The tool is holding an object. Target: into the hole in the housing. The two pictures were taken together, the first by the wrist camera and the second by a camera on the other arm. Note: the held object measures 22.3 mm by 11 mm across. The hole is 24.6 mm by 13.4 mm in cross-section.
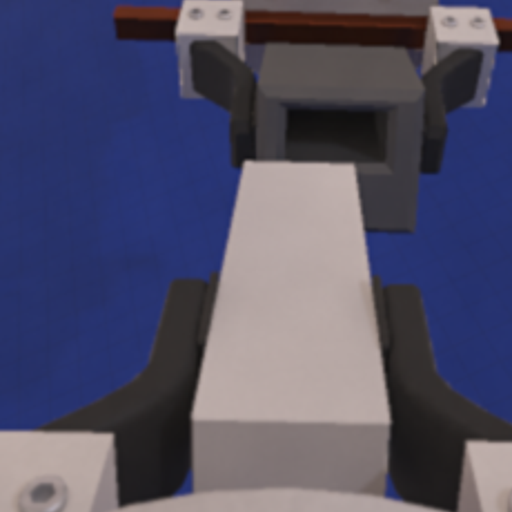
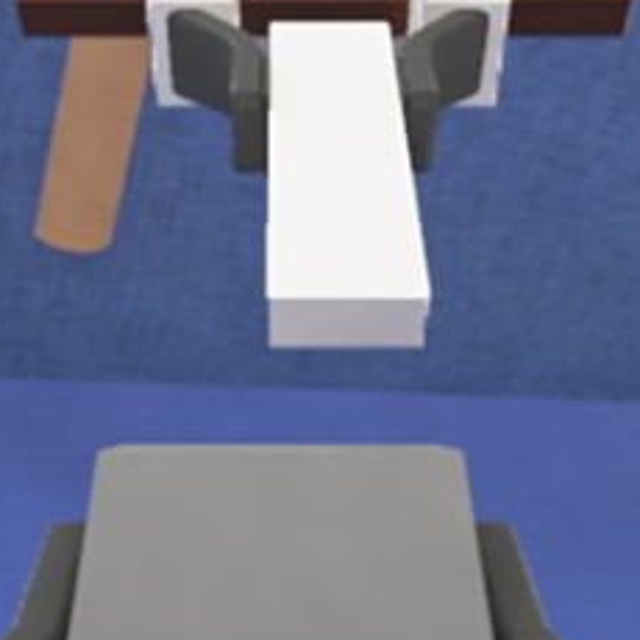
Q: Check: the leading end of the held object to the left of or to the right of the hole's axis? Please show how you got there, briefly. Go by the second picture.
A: Leading end at (347, 323), hole at (286, 491)
Gap along the axis ≈ 27.0 mm
Pushed straight in, it lands at (358, 492)
Its miss has a component of 71.4 px to the right
Scale that way ≈ 8.24 px/mm
Offset = 71.4 / 8.24 = 8.7 mm
Answer: right
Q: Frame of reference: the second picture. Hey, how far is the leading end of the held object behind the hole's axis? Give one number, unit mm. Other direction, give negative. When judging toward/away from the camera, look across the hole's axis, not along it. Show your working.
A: The second picture: leading end at (347, 323), hole at (286, 491)
The first picture: leading end at (298, 187), hole at (336, 139)
Let g be the gap along the axis, d the offset away from the second picture's camera, and s the offset to the right in the second picture
s ≈ 8.7 mm
In the second picture it looks 23.0 mm out along the axis: 0.86 g - 0.51 d + 0.02 s = 23.0
In the first picture it looks 9.0 mm out along the axis: 0.36 g + 0.92 d - 0.17 s = 9.0
Solving: g = 27.0 mm, d = 0.8 mm
Answer: 0.8
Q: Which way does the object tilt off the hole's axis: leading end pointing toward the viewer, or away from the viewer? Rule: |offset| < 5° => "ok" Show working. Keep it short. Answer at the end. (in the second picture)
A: Leading end at (347, 323)
50 mm back along its center line: (332, 112)
If it were straight, that would be at (332, 111)
The difference has a component of 1.8 px away from the viewer
At about 4.48 px/mm, that's 1.8 / 4.48 = 0.4 mm
Its back end leans asin(0.4 / 50) = 0° that way
Answer: ok
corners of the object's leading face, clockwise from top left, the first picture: (244, 160), (354, 164), (351, 213), (244, 210)
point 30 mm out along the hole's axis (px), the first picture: (341, 193)
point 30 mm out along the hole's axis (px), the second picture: (285, 305)
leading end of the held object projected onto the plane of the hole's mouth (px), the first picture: (300, 139)
